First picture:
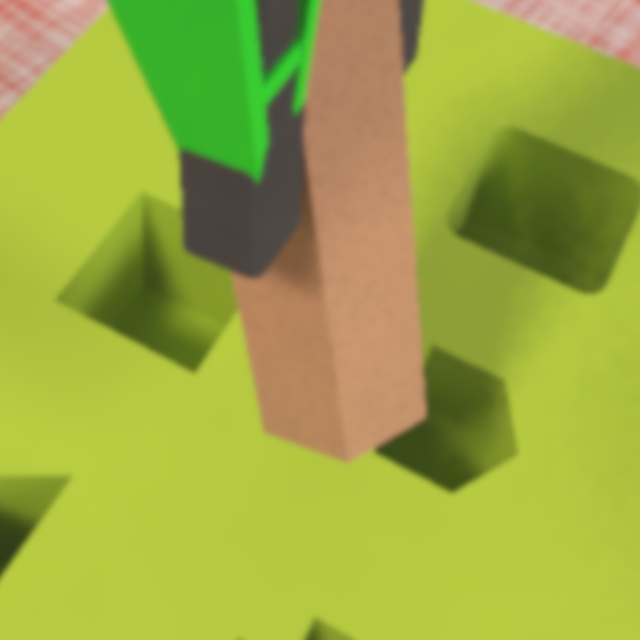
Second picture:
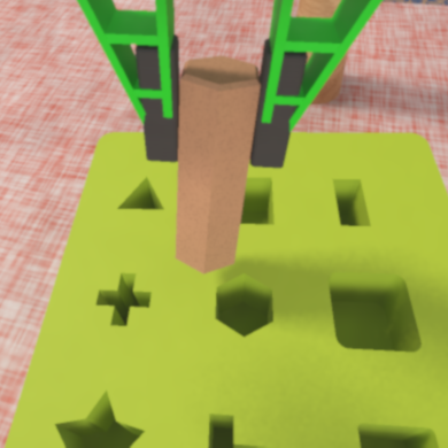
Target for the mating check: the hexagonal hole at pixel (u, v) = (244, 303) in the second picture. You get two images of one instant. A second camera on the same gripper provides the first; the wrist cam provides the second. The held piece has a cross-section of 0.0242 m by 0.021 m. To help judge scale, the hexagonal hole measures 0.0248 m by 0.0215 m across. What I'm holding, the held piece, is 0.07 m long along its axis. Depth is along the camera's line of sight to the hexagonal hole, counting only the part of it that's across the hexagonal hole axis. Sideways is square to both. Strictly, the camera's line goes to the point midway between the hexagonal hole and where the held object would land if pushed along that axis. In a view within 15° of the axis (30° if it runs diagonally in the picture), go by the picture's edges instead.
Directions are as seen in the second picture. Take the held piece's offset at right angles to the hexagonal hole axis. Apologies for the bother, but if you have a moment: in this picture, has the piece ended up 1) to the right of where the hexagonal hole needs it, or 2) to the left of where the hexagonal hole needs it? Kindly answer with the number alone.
2
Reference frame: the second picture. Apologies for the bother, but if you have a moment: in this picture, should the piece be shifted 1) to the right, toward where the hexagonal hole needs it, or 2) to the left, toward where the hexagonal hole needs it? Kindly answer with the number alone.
1
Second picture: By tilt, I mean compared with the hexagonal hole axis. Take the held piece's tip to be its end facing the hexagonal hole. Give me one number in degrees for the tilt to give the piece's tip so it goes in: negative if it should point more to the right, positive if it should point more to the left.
-7°
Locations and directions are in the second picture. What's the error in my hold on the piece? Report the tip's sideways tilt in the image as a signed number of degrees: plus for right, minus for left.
-7°
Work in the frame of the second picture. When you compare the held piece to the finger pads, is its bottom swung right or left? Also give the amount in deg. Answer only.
Left, 1°
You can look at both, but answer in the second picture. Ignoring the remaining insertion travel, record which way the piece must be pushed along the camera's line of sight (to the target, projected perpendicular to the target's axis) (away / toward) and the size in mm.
Toward, 13 mm
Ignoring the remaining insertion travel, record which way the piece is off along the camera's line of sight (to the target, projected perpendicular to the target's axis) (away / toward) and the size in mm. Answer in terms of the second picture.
Away, 13 mm
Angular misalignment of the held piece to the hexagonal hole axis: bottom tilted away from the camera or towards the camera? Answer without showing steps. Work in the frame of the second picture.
Towards
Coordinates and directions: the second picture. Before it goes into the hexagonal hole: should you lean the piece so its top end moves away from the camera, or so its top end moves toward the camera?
toward
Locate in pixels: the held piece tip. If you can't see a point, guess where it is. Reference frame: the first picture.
(341, 395)
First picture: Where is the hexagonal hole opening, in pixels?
(441, 415)
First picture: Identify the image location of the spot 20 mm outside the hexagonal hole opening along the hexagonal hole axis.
(469, 347)
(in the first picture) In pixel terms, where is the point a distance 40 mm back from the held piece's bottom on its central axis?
(310, 160)
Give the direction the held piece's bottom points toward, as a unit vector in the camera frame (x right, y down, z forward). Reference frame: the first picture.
[0.13, 0.77, 0.62]
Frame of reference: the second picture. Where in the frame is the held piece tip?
(205, 251)
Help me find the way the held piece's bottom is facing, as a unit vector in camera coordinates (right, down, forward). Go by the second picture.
[-0.05, 0.82, 0.58]
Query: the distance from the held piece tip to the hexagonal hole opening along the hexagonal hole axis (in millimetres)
18 mm
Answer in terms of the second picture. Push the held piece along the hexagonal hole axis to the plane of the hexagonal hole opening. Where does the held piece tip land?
(208, 272)
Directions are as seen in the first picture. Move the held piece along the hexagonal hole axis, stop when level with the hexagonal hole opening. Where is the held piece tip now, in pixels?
(326, 454)
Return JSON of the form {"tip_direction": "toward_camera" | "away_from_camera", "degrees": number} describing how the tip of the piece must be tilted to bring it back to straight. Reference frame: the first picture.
{"tip_direction": "away_from_camera", "degrees": 8}
